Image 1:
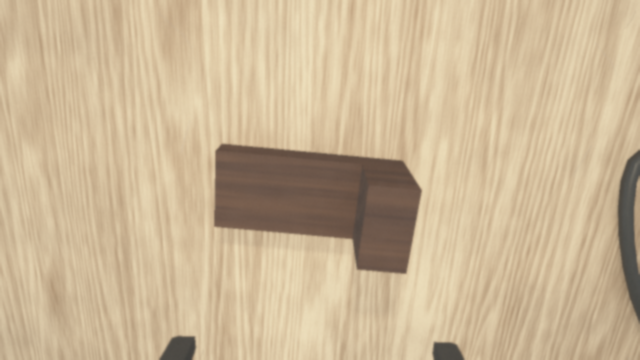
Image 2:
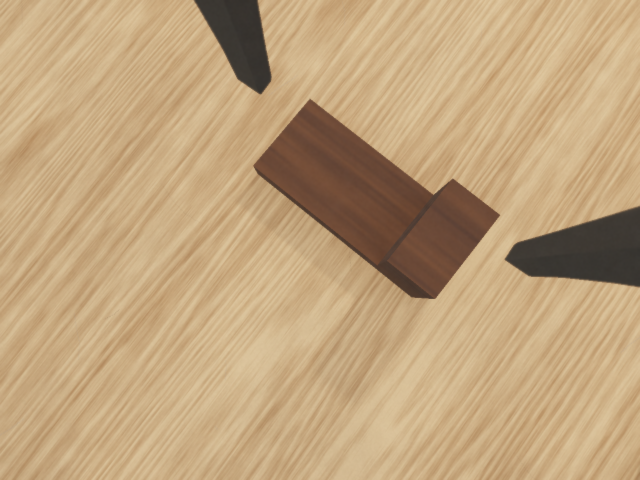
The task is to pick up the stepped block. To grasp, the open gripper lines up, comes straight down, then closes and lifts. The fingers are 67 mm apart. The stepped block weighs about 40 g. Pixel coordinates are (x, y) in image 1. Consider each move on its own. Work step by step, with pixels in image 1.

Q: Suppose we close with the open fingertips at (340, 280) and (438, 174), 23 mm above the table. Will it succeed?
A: Way in: clear.
The fingers overlap it by 19 mm from their tips.
They meet a corner or a slope.
That's too steep for friction to hold.
Answer: No.

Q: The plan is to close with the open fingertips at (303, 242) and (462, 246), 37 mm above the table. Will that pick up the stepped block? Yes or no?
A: Way in: clear.
The fingers overlap it by 5 mm from their tips.
Width at the pads: 21 mm
Once gripped, the pads press on it head-on.
Weight: about 40 g
Center of mass: (332, 200), 24 mm horizontally from the middle of where it's gripped
The pads can hold that.
Answer: Yes

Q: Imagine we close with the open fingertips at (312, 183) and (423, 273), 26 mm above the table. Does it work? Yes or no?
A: Way in: clear.
The fingers overlap it by 16 mm from their tips.
Width at the pads: 27 mm
Once gripped, the pads press on it about 10° from head-on.
Weight: about 40 g
Center of mass: (332, 200), 24 mm horizontally from the middle of where it's gripped
The pads can hold that.
Answer: Yes

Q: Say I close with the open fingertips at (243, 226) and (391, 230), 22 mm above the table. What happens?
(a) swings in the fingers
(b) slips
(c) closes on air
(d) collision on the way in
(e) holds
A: Way in: a finger hits the stepped block at (410, 245).
Answer: d

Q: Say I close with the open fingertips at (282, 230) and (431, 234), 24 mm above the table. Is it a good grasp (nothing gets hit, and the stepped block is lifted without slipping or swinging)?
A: Way in: clear.
The fingers overlap it by 17 mm from their tips.
Width at the pads: 21 mm
Once gripped, the pads press on it about 5° from head-on.
Weight: about 40 g
Center of mass: (332, 200), 24 mm horizontally from the middle of where it's gripped
The pads can hold that.
Answer: Yes.

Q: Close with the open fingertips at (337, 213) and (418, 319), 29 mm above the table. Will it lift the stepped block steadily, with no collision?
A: Way in: clear.
The fingers overlap it by 13 mm from their tips.
They only catch its edge, so the first finger pushes it aside.
Answer: No
